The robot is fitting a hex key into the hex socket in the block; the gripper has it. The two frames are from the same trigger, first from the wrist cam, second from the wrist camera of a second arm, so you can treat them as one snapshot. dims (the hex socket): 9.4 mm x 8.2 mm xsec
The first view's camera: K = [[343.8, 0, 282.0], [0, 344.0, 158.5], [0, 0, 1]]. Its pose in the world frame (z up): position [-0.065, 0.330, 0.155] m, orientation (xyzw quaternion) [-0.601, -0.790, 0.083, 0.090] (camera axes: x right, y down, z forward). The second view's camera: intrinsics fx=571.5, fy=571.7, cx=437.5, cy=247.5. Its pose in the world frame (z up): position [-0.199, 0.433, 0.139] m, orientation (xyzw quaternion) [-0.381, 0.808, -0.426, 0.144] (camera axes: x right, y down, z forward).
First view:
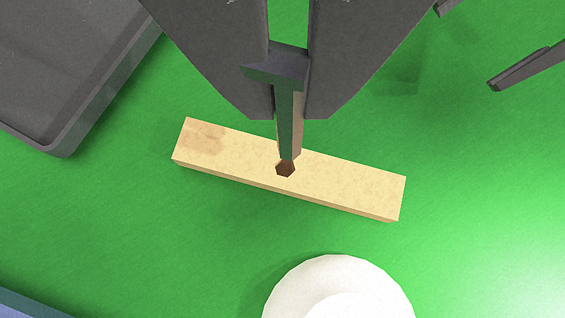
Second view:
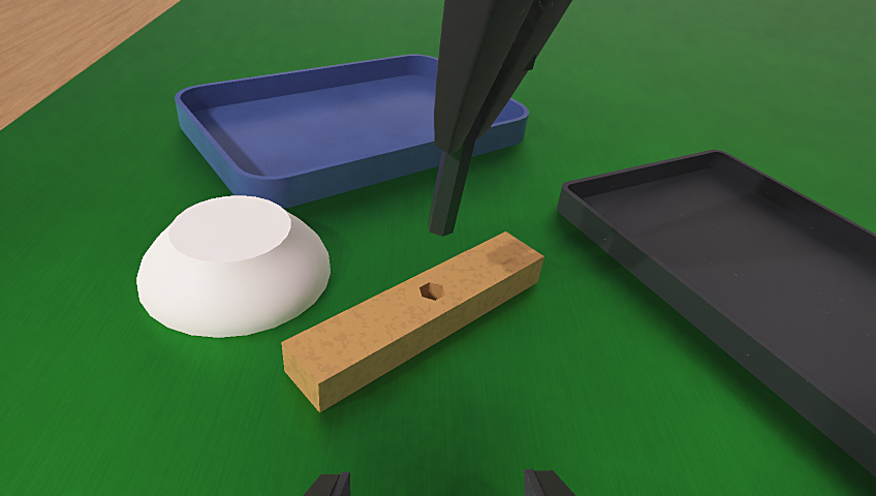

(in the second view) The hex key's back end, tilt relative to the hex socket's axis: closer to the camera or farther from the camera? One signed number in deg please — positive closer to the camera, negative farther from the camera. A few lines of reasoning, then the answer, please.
If it were straight, the hex key would be seen about 55° from end-on
It's seen about 57° from end-on
Its back end leans 57 - 55 = 2° farther from the camera, so its tip points closer to the camera
=> -2

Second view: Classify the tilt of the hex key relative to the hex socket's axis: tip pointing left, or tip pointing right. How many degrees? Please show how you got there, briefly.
Tip at (439, 229)
20 mm back along its center line: (452, 173)
If it were straight, that would be at (446, 173)
The difference has a component of 6.2 px right
At about 3.46 px/mm, that's 6.2 / 3.46 = 1.8 mm
Its back end leans asin(1.8 / 20) = 5° that way, so its tip points left
=> Left, 5°
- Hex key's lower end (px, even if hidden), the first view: (289, 150)
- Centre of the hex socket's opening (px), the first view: (284, 167)
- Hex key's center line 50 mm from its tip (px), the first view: (288, 74)
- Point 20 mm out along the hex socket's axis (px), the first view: (287, 155)
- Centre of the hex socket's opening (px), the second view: (432, 291)
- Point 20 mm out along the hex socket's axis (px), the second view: (437, 243)
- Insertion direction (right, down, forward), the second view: [-0.09, 0.80, 0.60]
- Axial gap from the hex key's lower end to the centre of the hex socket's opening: 25.5 mm
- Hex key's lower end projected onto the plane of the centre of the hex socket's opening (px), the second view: (432, 291)
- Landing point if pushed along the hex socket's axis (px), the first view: (285, 166)

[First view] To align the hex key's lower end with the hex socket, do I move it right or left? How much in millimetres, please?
Left, 0.2 mm
